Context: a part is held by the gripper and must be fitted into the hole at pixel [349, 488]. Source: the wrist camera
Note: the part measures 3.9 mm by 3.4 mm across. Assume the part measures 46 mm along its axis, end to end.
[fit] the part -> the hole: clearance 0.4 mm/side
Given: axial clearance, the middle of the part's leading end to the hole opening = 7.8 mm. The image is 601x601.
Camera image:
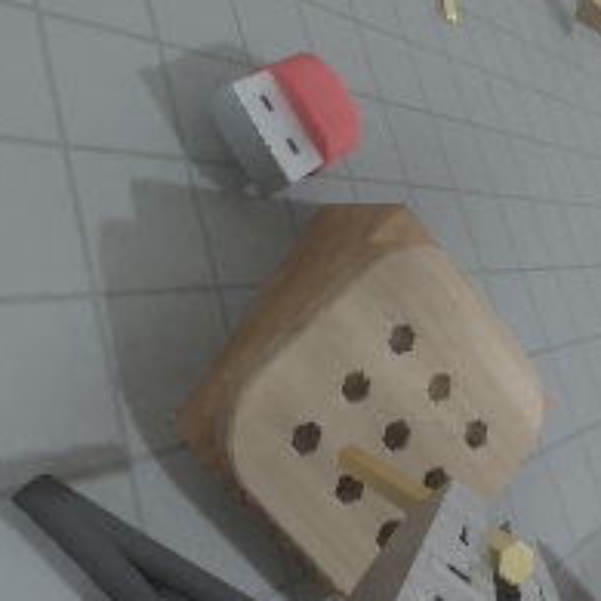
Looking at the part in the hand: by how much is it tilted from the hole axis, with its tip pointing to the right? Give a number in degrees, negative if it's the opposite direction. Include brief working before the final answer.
Tip at (349, 458)
30 mm back along its center line: (443, 517)
If it were straight, that would be at (465, 525)
The difference has a component of 22.2 px to the left
At about 8.31 px/mm, that's 22.2 / 8.31 = 2.7 mm
Its back end leans asin(2.7 / 30) = 5° that way, so its tip points to the right
Final answer: 5
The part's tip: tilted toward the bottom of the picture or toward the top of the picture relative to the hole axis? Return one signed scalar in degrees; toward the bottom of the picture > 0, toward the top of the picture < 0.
3
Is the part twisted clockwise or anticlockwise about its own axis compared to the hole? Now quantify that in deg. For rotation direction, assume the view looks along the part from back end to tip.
Hard to tell from this view: probably between 16 deg clockwise and 13 deg anticlockwise. I'd look again from closer, or from another side.
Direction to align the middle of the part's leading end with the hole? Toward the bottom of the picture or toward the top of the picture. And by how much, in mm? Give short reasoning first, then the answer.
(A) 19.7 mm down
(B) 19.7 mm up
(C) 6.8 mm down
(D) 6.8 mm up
Tip at (349, 458), hole at (349, 488)
Gap along the axis ≈ 7.8 mm
Pushed straight in, it lands at (327, 444)
Its miss has a component of 48.3 px toward the top of the picture
Scale that way ≈ 7.13 px/mm
Offset = 48.3 / 7.13 = 6.8 mm
Final answer: C
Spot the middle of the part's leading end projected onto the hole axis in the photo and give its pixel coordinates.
(373, 504)
